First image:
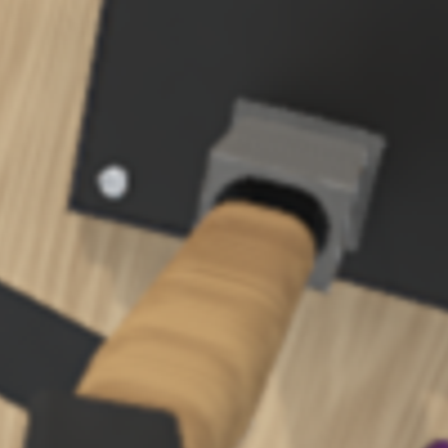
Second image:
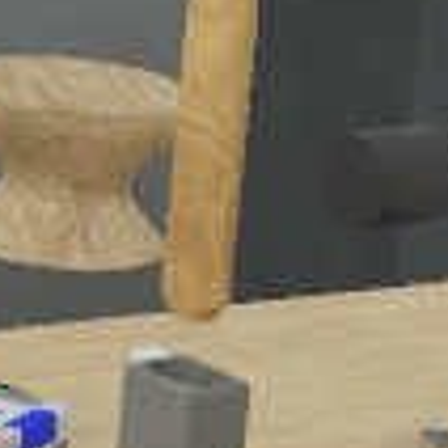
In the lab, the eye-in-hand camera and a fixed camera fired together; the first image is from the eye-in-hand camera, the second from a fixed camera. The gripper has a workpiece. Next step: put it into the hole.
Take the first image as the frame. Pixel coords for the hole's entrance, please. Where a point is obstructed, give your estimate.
[270, 223]

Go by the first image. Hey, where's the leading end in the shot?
[259, 241]

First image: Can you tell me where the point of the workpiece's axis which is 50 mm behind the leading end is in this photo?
[188, 364]

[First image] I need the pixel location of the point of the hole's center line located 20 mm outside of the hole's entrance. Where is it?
[249, 258]

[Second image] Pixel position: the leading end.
[193, 316]

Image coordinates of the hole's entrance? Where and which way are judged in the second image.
[187, 372]

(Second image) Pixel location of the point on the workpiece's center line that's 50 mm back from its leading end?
[217, 57]

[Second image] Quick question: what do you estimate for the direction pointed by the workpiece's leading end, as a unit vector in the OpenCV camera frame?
[-0.09, 0.99, 0.10]

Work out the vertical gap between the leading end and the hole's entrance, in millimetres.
11 mm

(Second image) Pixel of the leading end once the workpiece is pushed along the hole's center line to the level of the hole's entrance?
[187, 372]

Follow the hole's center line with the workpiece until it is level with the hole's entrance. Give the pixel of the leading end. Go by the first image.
[270, 223]
